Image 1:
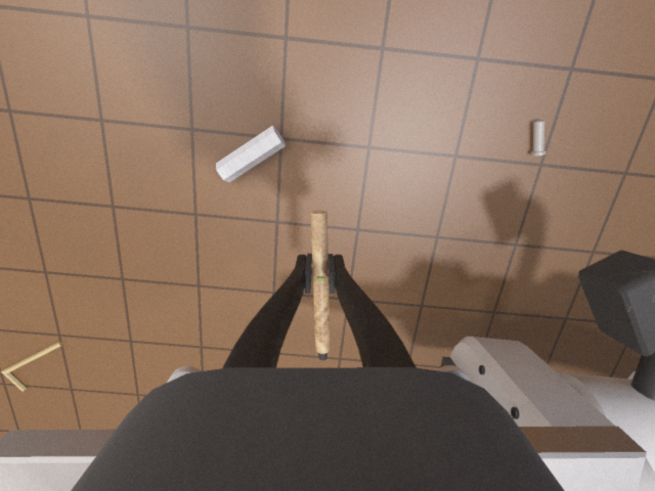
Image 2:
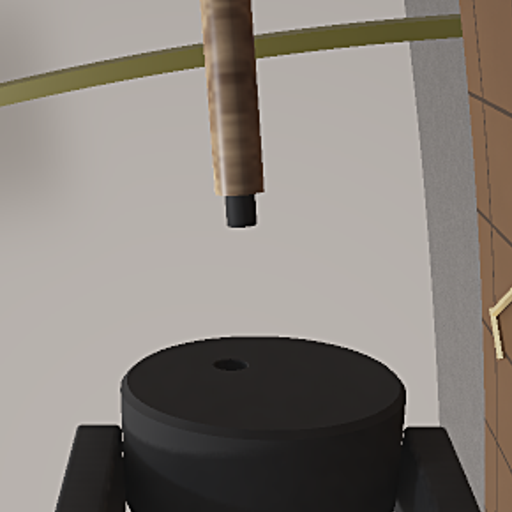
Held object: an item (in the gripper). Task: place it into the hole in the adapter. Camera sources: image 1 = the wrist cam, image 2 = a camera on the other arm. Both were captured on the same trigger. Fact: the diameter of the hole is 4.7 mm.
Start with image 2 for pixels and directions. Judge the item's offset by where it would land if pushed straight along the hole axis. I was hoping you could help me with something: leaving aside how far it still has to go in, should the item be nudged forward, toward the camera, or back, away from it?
forward
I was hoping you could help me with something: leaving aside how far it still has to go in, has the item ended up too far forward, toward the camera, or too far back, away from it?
back
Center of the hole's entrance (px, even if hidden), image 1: (328, 397)
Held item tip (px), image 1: (323, 357)
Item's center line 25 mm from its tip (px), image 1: (321, 309)
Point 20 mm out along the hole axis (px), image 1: (328, 358)
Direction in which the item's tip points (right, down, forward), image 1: [0.02, 0.95, 0.30]
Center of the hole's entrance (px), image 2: (230, 364)
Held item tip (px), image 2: (242, 225)
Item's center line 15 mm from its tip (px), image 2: (234, 118)
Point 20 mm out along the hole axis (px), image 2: (231, 226)
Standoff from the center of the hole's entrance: 19.7 mm
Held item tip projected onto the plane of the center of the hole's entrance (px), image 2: (240, 358)
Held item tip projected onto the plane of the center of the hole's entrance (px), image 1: (322, 395)
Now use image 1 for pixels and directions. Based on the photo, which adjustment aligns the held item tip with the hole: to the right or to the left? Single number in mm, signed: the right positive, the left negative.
2.7
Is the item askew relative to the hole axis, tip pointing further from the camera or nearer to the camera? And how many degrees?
4° further
